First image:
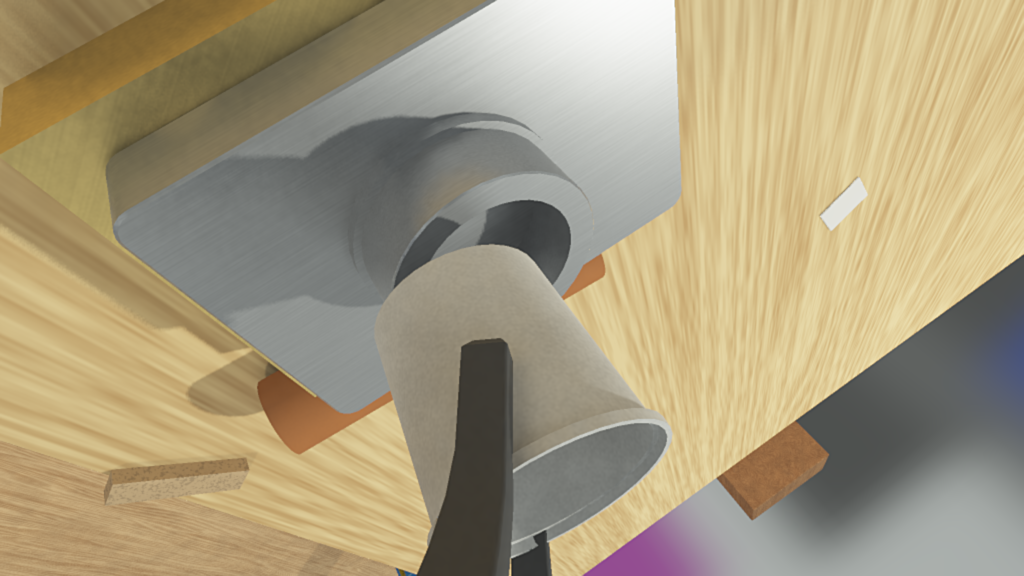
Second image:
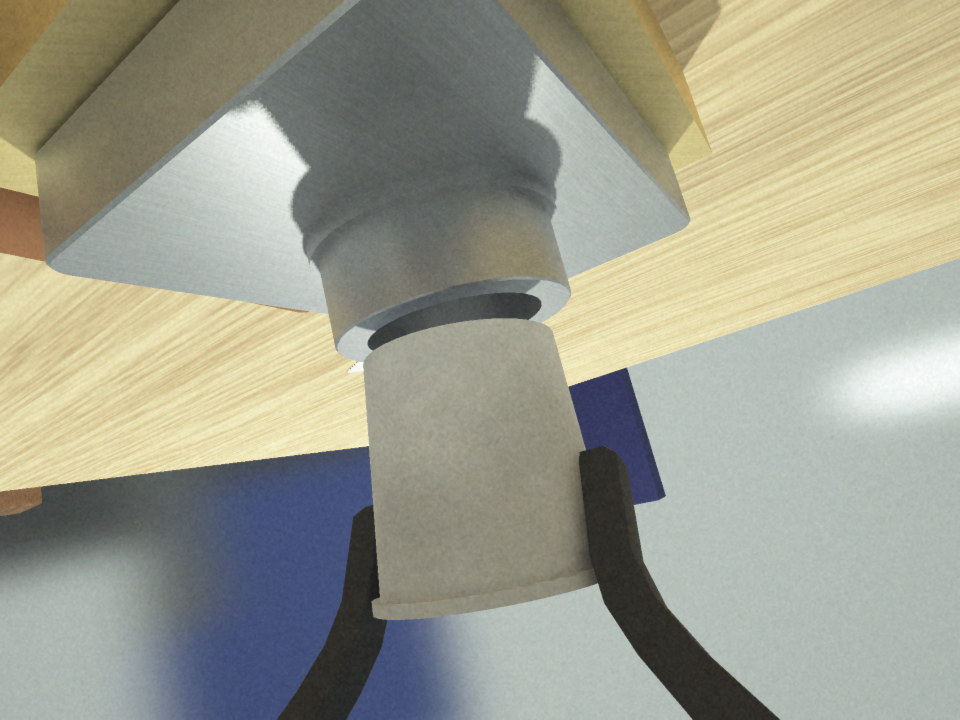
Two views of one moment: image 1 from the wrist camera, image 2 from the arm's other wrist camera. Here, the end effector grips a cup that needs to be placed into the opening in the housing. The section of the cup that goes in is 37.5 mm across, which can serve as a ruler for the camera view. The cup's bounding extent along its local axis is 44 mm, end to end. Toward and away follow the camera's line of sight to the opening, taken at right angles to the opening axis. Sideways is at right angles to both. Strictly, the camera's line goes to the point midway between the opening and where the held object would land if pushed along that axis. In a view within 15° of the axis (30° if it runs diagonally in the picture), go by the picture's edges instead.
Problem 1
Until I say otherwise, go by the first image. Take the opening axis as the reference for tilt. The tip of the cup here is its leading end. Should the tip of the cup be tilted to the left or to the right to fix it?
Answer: The tip should be tilted to the left.
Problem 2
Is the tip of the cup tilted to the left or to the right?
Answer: The tip is tilted to the right.
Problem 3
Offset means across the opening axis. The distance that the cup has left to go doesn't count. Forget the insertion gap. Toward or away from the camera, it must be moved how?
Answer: Away from the camera
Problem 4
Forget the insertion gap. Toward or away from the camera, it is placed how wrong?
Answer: Too much toward the camera
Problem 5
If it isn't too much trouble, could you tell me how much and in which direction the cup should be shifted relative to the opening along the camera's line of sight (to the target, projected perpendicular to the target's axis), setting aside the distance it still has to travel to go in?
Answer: 7.9 mm away from the camera
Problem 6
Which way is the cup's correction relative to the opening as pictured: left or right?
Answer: Right
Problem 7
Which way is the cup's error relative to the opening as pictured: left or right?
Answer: Left
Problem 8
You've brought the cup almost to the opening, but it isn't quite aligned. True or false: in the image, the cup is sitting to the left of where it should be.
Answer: True
